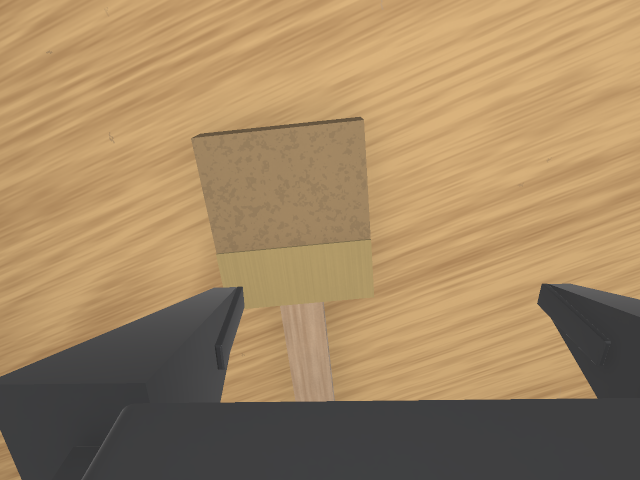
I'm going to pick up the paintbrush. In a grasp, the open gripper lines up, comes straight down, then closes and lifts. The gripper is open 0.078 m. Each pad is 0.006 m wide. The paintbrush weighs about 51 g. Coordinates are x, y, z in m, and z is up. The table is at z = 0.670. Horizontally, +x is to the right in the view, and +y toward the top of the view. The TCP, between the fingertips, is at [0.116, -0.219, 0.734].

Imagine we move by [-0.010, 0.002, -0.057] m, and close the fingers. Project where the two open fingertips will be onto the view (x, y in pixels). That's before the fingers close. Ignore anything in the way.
[243, 216] and [440, 214]

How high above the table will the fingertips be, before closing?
0.007 m

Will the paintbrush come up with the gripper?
No.

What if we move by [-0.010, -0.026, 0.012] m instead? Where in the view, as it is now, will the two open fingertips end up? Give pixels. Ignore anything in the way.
[205, 405] and [501, 402]

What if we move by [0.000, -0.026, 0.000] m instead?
[250, 373] and [519, 370]

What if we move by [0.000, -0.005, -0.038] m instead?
[263, 253] and [480, 251]

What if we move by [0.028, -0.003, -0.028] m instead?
[343, 260] and [578, 257]

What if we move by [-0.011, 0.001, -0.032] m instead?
[228, 244] and [459, 241]
